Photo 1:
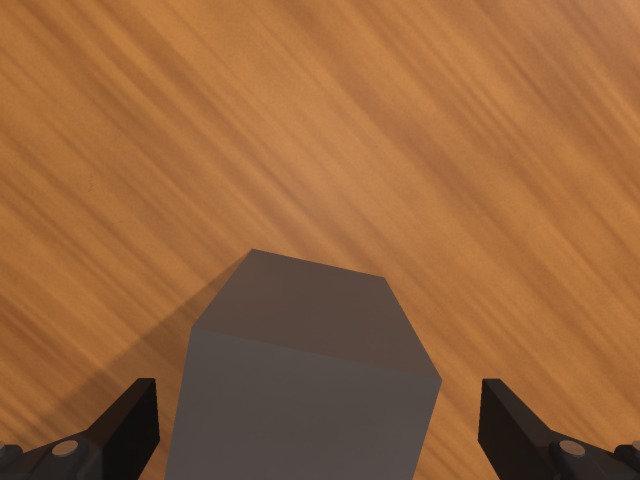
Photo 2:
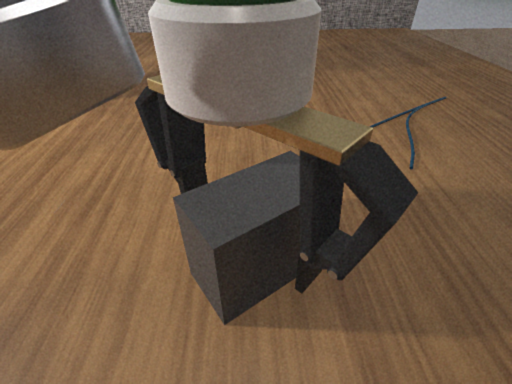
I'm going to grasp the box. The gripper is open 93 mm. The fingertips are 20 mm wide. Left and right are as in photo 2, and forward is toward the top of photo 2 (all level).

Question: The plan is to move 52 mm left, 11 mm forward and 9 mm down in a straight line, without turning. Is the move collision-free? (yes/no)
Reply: no
